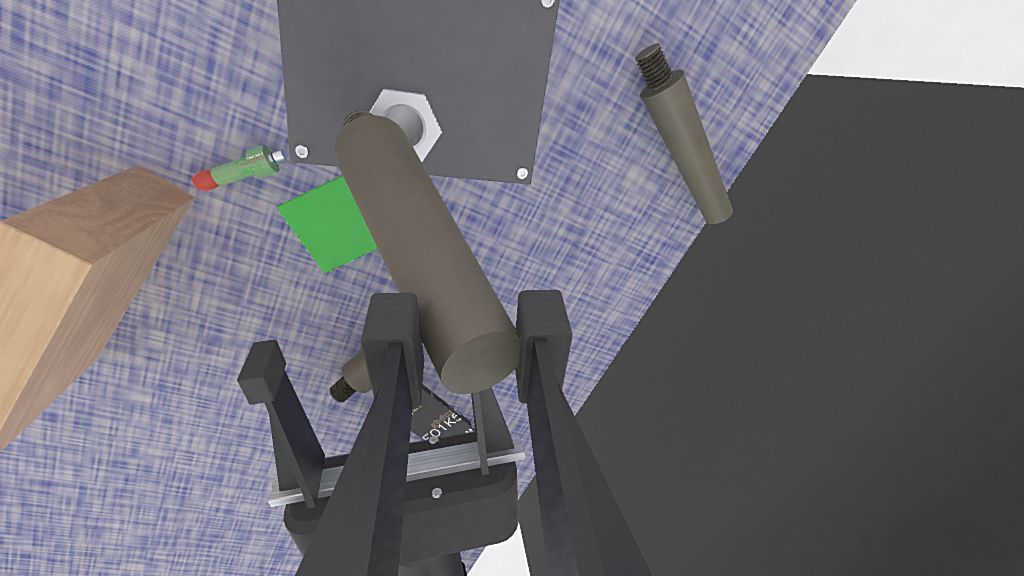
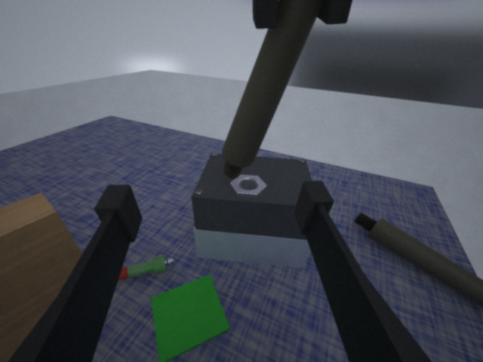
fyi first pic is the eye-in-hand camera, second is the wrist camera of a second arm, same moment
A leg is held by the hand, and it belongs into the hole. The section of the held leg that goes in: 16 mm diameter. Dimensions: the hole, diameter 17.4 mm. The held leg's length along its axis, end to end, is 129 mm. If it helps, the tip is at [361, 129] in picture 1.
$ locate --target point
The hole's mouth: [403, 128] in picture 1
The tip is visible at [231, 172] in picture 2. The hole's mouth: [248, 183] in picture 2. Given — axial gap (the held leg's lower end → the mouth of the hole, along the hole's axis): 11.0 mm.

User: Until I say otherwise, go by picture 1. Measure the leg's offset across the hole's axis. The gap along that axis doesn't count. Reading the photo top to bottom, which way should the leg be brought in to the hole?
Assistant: Toward the bottom

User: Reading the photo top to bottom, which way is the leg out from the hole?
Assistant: Toward the top

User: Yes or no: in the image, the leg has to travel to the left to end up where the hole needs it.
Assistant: No

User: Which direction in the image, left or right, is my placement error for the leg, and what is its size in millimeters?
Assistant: Left, 16 mm

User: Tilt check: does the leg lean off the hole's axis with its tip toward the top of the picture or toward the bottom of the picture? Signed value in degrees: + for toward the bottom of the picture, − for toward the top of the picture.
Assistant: -14

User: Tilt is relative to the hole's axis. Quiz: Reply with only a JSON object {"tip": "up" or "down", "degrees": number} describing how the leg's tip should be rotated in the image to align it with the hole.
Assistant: {"tip": "down", "degrees": 14}

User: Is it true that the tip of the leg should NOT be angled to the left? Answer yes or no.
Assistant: yes
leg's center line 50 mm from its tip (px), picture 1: [392, 188]
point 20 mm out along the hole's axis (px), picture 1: [401, 136]
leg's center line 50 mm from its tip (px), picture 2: [249, 126]
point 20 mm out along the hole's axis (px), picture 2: [249, 164]
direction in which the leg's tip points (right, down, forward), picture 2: [-0.30, 0.63, 0.72]
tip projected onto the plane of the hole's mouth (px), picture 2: [231, 182]
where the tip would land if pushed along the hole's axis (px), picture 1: [364, 125]
